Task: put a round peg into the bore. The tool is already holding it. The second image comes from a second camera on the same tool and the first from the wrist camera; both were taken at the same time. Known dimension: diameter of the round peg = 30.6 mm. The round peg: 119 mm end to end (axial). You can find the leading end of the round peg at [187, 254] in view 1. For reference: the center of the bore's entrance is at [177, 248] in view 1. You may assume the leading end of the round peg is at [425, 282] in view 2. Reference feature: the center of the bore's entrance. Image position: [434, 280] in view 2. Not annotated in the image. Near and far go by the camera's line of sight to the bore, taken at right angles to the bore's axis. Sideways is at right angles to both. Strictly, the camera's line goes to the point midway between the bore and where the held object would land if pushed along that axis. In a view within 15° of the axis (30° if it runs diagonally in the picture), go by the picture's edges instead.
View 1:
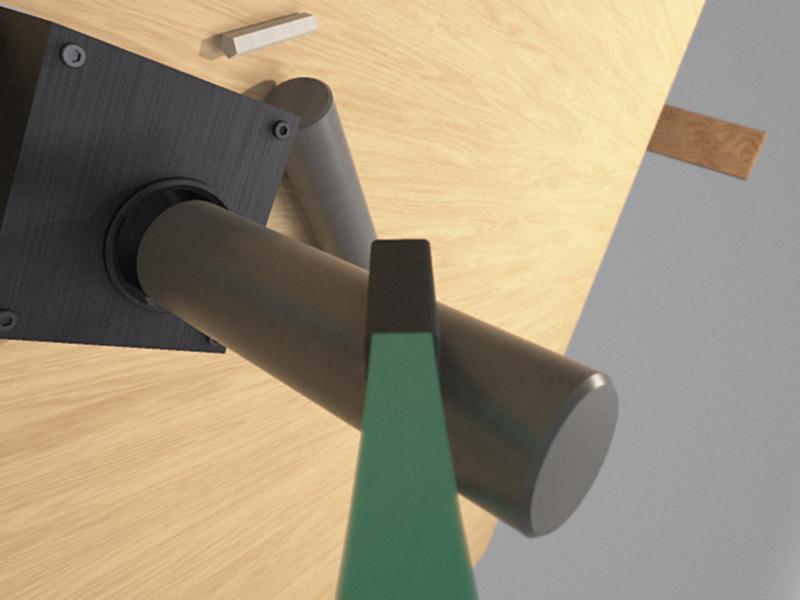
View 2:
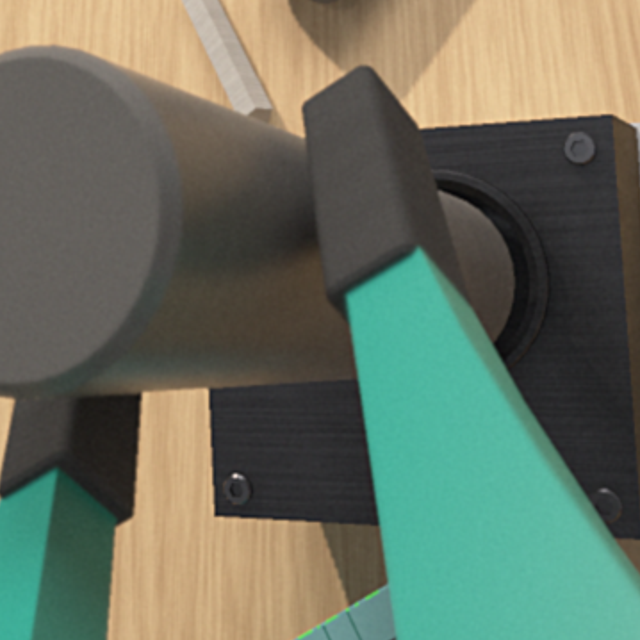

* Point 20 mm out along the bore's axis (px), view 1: [211, 272]
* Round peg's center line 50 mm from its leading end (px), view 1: [308, 318]
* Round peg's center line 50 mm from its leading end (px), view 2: [316, 264]
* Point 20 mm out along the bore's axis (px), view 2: [404, 288]
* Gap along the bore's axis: 6 mm
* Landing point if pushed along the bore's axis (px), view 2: [433, 280]
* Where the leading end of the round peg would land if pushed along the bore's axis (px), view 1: [178, 248]
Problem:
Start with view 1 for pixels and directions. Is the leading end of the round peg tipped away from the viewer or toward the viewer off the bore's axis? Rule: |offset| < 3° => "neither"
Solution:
Toward
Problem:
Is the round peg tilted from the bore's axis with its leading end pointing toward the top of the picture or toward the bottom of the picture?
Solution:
Down
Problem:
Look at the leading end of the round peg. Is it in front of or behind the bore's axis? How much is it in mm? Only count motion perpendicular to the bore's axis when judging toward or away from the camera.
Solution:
0 mm
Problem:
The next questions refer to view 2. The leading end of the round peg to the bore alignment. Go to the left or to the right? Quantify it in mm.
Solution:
0 mm
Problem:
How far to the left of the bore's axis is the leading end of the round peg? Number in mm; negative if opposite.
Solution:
0
